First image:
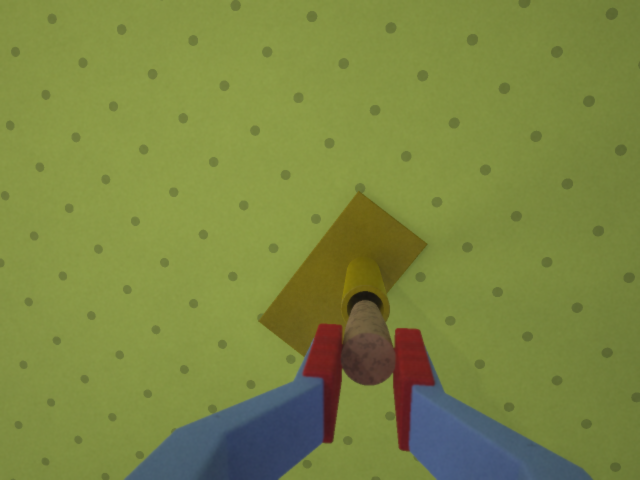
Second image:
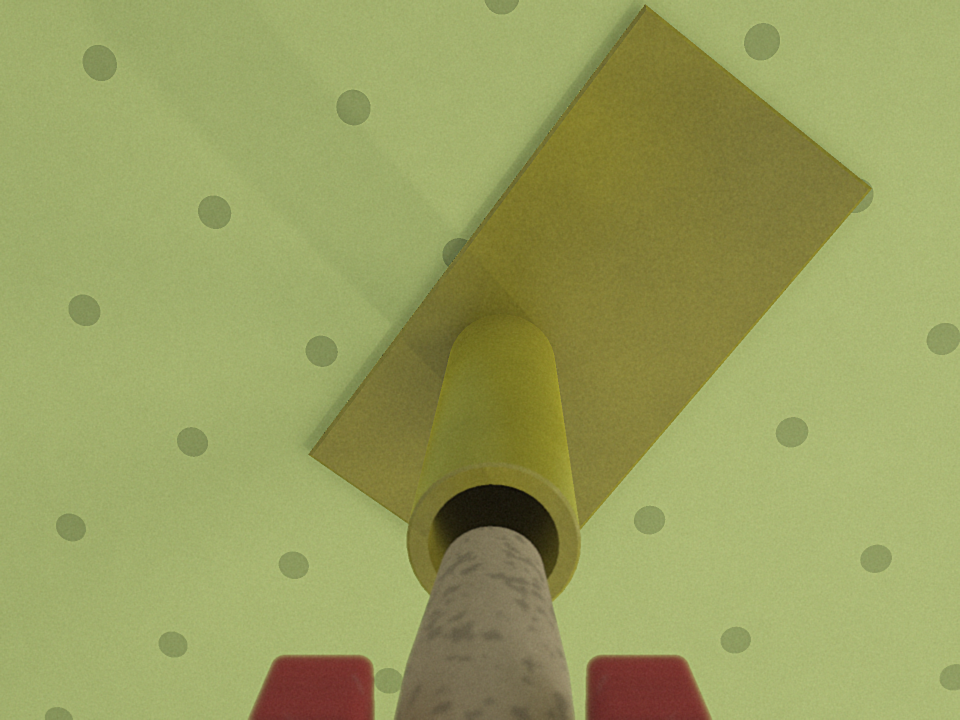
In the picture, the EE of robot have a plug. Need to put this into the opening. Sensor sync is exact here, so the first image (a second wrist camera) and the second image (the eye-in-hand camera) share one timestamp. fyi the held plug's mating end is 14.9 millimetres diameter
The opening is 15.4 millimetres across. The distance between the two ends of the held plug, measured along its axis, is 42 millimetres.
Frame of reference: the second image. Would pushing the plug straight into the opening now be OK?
Yes. It's lined up and straight, so guide it straight in.
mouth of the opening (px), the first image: (365, 309)
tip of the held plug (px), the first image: (365, 314)
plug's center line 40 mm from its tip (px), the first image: (368, 356)
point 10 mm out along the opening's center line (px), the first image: (365, 316)
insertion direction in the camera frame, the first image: [0.10, -0.11, 0.99]
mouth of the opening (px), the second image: (493, 545)
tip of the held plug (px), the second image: (492, 574)
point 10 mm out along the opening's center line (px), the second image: (491, 587)
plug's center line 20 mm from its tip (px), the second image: (487, 679)
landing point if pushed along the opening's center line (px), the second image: (493, 545)
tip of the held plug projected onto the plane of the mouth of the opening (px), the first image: (365, 309)
